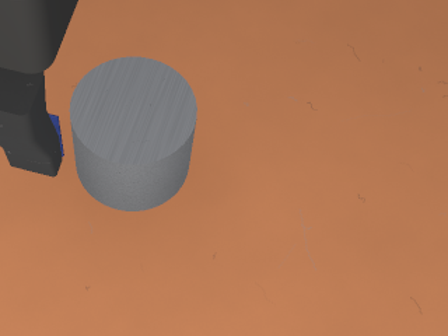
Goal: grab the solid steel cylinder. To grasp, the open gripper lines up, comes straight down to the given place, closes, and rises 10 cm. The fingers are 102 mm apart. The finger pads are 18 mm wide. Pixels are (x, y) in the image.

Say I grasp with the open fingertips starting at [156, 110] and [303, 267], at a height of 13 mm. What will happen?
A finger hits the solid steel cylinder on the way in.
